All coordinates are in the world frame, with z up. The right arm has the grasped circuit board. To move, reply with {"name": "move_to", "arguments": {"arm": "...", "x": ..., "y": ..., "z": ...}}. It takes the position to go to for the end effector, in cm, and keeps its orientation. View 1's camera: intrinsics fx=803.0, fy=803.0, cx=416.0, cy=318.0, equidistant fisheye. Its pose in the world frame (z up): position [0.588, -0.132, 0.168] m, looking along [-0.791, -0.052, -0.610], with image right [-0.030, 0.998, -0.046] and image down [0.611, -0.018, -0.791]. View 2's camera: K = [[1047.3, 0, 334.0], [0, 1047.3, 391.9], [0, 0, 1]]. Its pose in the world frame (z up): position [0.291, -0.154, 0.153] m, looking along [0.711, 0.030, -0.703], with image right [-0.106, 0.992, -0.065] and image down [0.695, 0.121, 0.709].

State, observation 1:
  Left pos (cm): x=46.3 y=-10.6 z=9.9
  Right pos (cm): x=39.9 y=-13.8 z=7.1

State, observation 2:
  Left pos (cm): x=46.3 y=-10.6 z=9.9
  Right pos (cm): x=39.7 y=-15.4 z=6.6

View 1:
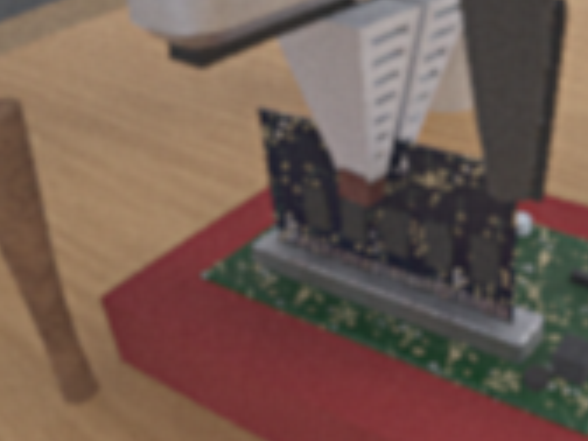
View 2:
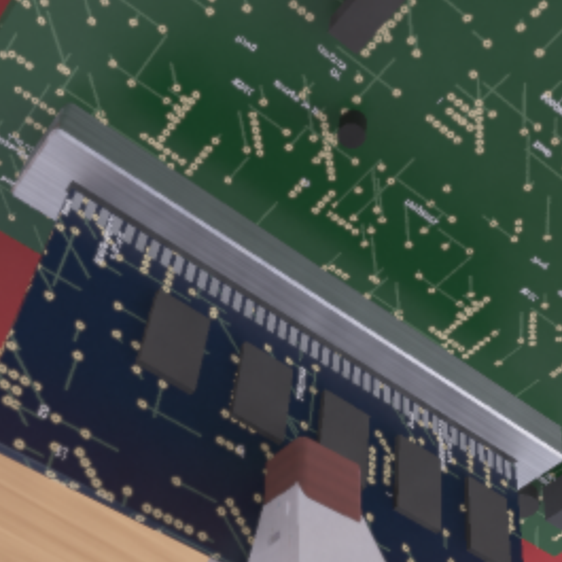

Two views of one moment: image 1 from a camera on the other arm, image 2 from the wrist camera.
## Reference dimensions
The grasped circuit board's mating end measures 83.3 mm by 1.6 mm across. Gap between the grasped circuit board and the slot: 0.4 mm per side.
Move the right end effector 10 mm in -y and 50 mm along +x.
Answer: {"name": "move_to", "arguments": {"arm": "right", "x": 44.7, "y": -16.4, "z": 6.6}}
